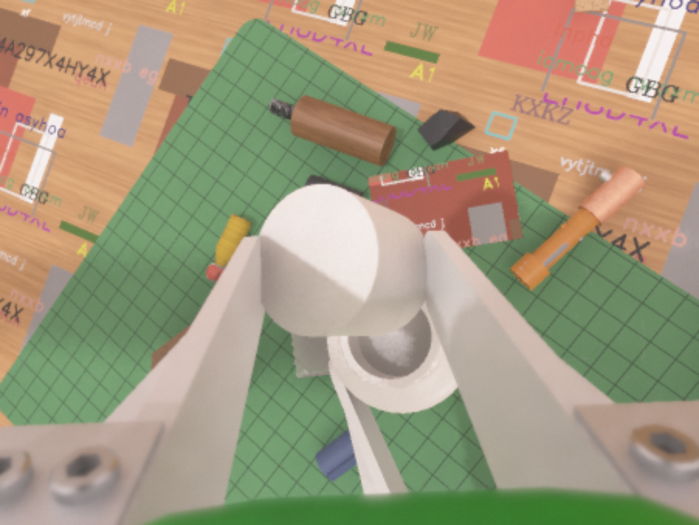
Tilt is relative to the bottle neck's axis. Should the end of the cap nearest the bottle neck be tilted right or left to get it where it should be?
left
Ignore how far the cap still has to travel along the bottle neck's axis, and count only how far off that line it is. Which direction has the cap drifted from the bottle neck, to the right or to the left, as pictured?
It has drifted to the left.
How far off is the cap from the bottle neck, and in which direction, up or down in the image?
18 mm up
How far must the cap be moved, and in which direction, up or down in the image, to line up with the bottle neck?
18 mm down
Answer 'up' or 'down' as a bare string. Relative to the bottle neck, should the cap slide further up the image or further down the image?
down
